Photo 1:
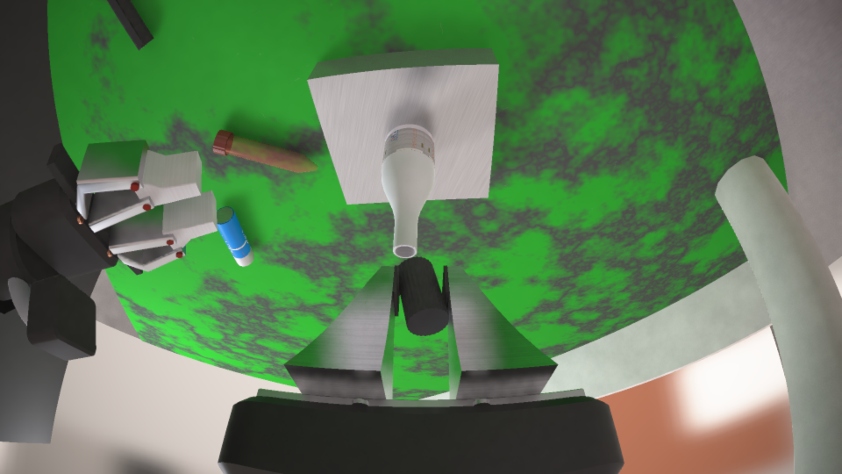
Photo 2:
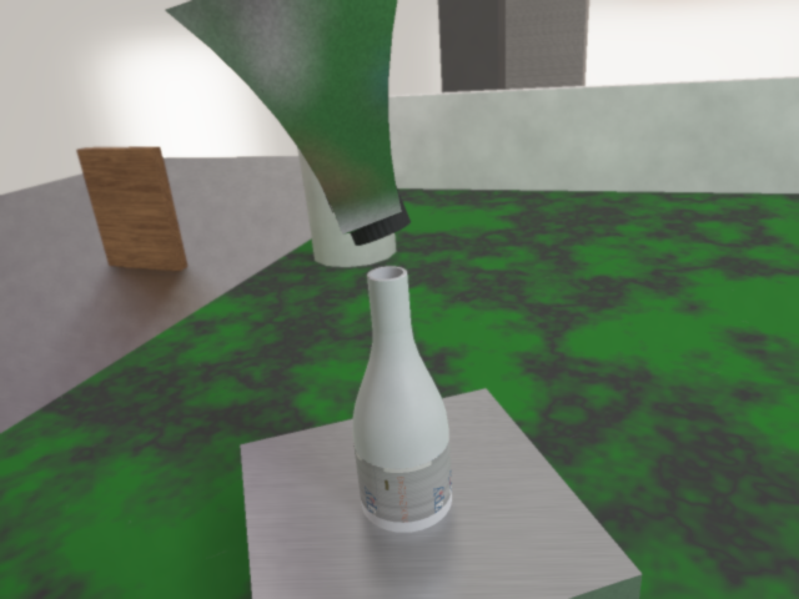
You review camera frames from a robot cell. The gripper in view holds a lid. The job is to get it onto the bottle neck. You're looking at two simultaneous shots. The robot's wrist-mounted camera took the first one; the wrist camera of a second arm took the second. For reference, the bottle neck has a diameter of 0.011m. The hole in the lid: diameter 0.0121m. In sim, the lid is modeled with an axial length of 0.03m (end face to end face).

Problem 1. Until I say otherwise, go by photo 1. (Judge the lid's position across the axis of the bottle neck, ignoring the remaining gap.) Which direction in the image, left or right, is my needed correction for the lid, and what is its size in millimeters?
Left, 5 mm
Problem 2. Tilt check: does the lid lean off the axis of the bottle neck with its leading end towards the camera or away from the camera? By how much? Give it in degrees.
16.8° away
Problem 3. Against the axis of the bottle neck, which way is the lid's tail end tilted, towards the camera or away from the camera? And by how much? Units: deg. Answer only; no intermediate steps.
16.8° towards
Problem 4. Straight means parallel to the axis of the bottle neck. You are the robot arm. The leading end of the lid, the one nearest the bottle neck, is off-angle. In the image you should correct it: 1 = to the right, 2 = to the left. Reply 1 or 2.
1
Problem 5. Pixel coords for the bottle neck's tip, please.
[404, 251]
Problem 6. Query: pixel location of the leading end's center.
[414, 271]
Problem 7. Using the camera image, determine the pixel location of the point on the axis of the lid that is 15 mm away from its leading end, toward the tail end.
[421, 295]
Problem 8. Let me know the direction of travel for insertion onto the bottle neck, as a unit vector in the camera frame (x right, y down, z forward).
[0.01, -0.80, 0.60]
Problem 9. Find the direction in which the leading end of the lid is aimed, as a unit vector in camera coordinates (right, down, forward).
[-0.19, -0.59, 0.79]
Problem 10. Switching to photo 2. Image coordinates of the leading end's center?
[383, 233]
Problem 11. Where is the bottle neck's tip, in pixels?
[387, 273]
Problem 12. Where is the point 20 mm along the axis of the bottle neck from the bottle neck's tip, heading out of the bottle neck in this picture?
[380, 201]
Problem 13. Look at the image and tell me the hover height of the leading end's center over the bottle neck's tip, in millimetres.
10
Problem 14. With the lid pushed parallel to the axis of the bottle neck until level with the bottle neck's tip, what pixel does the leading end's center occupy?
[386, 267]
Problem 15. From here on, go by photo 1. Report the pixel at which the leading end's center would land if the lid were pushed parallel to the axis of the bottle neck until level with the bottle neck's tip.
[415, 252]
